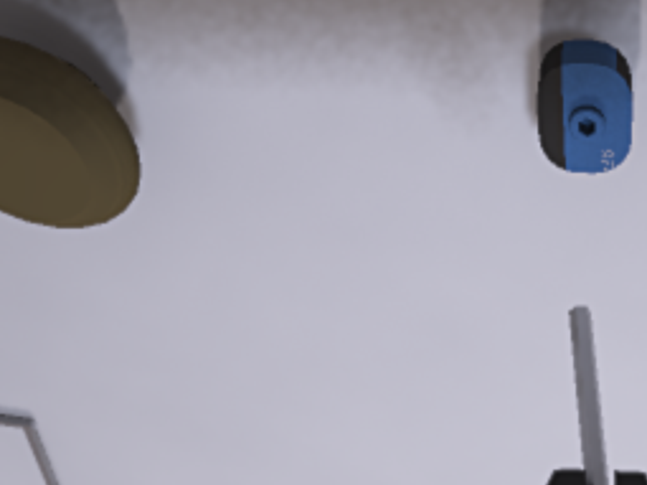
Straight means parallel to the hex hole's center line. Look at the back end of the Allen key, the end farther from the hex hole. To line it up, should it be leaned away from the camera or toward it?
Toward it

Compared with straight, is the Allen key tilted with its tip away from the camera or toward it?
It's tilted with its tip toward the camera.

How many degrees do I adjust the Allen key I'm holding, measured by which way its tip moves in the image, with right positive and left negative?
6°

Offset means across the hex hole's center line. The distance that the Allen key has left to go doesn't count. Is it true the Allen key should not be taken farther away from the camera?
No

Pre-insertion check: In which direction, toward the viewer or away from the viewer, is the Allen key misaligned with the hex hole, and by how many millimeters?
Toward the viewer, 8.1 mm

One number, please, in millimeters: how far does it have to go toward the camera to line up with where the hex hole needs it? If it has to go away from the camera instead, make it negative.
-8.1 mm
